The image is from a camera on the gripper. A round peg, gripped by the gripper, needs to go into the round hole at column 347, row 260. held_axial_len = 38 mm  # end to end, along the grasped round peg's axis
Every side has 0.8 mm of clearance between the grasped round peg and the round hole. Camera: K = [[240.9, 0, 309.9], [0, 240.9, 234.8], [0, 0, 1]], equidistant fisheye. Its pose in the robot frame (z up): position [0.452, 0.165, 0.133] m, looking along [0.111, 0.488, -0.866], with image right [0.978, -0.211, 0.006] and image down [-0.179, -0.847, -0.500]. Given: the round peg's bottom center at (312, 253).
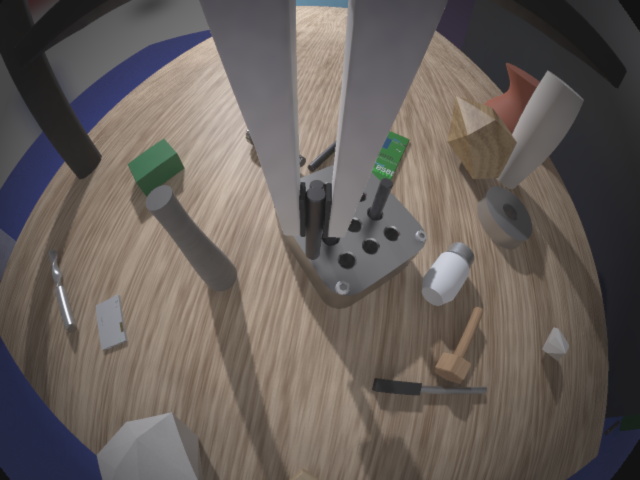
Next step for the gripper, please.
Move the round peg 15 mm to the right and 4 mm further from the camera. Then push it straight in.
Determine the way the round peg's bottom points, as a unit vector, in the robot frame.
[-0.02, -0.02, -1.00]
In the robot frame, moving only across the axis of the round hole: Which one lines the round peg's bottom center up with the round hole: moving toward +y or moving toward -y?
-y
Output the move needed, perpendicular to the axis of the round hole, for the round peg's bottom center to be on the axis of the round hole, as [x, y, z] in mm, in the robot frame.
[15.6, -2.9, 0.0]
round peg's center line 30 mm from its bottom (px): (315, 210)
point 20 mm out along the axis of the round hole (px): (354, 238)
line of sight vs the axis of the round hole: 26 deg
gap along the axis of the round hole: 8 mm
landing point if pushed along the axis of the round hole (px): (312, 261)
